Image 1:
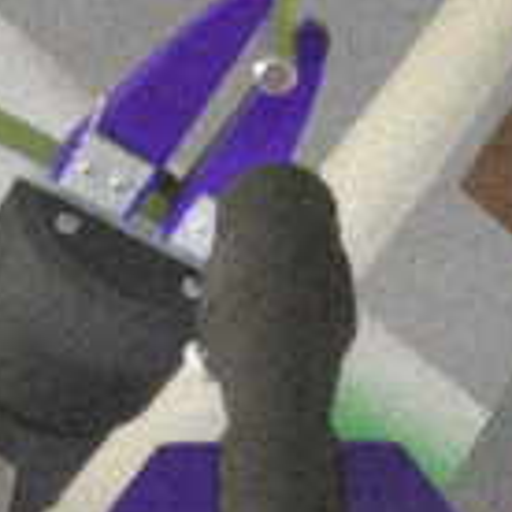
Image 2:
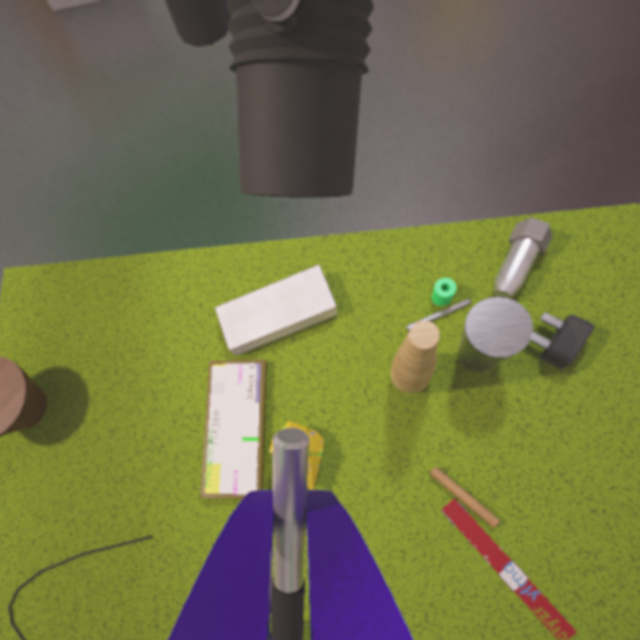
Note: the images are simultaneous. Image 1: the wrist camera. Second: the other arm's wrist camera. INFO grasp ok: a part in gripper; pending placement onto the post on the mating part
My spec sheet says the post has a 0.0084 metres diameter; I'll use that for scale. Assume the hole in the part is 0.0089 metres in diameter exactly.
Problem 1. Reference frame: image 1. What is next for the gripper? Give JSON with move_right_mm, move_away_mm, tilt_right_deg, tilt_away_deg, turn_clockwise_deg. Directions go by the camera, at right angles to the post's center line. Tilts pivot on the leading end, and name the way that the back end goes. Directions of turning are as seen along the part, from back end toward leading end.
{"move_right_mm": 0.0, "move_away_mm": 0.0, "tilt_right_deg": 0, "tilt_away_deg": 0, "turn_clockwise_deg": 0}
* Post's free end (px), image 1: [275, 77]
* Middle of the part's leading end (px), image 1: [276, 214]
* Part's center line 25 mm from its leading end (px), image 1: [277, 313]
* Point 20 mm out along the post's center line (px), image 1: [276, 123]
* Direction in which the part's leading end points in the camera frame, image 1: [0.00, -0.51, 0.86]
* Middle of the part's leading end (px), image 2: [296, 192]
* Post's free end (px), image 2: [291, 435]
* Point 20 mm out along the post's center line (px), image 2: [293, 355]
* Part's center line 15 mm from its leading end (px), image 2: [298, 89]
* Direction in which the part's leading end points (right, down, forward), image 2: [-0.02, 0.88, 0.47]
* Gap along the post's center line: 50.9 mm
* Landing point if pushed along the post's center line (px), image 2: [291, 435]
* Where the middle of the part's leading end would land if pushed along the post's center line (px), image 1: [275, 77]

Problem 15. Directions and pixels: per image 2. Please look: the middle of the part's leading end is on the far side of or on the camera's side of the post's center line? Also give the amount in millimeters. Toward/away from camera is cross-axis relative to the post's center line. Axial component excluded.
0.0 mm
